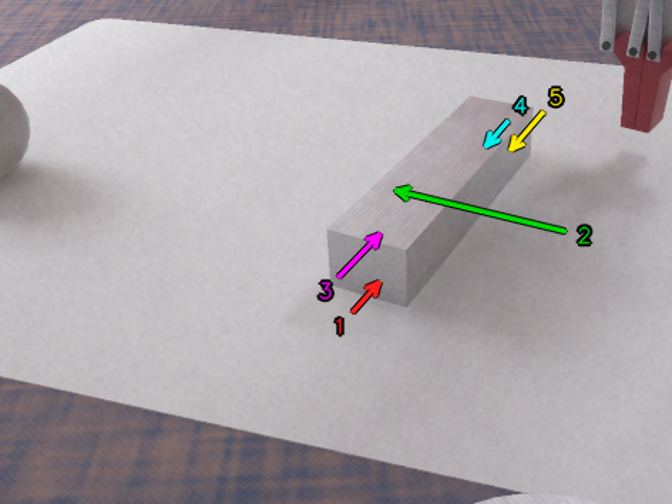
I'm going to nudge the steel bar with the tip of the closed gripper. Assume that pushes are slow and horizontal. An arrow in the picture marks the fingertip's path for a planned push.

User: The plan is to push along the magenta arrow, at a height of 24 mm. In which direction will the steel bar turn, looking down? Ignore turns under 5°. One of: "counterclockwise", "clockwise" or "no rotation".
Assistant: no rotation
